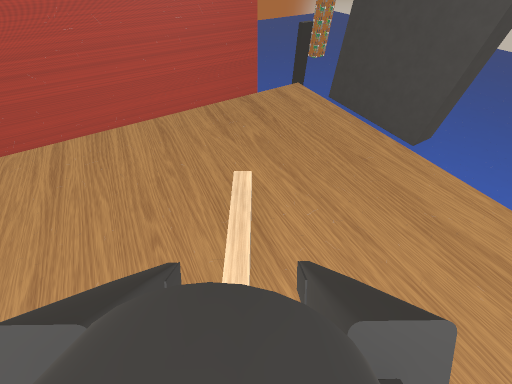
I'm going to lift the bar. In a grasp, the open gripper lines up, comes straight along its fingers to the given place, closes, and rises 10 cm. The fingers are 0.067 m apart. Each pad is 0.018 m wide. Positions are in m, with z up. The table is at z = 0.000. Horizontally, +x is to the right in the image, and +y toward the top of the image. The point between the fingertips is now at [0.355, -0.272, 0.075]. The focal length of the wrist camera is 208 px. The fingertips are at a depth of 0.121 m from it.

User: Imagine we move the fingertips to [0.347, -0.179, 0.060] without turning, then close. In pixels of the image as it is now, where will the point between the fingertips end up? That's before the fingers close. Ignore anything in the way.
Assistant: [237, 178]

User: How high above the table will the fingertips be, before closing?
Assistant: 0.060 m

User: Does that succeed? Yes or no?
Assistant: No

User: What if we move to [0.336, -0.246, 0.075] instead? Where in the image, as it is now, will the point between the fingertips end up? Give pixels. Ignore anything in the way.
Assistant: [212, 235]

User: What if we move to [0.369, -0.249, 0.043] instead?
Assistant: [262, 258]

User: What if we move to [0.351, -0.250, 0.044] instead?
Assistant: [238, 260]

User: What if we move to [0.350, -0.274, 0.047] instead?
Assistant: [234, 292]
